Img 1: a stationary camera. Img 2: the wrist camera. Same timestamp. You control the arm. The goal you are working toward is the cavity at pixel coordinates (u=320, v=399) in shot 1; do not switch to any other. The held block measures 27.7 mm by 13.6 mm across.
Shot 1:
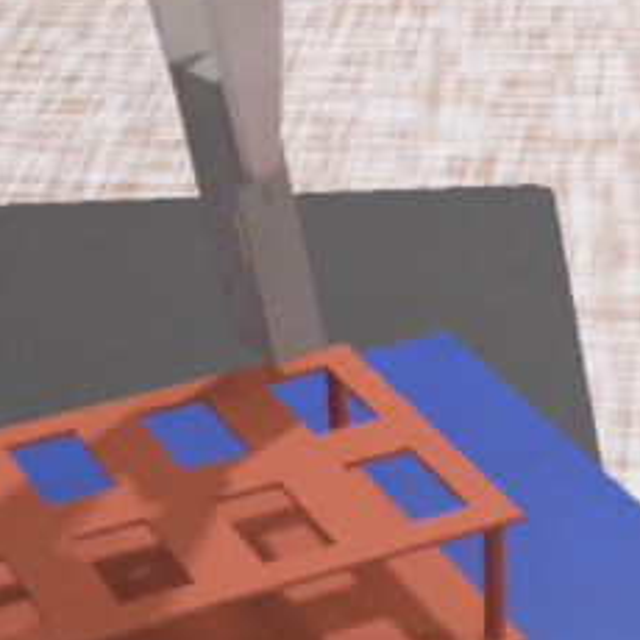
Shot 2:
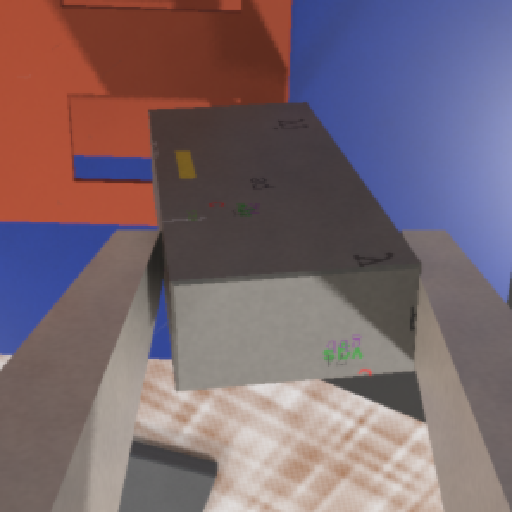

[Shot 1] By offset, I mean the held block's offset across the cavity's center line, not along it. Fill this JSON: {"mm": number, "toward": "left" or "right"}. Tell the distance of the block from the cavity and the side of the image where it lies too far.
{"mm": 9.5, "toward": "left"}
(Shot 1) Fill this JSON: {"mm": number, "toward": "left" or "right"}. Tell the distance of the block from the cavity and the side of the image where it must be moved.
{"mm": 9.5, "toward": "right"}
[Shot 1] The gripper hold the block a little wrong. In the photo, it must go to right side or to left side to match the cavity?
Right side
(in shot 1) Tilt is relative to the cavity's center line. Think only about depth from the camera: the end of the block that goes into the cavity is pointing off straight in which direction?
Toward the camera
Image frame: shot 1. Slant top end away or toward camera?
toward
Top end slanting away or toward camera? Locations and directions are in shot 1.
away
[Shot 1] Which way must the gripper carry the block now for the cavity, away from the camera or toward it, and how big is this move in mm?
Toward the camera, 11.7 mm.
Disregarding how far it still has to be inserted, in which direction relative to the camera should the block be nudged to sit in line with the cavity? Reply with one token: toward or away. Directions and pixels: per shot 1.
toward
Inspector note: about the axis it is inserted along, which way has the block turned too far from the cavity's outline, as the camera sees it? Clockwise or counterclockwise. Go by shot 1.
counterclockwise
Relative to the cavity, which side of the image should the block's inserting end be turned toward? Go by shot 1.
Left
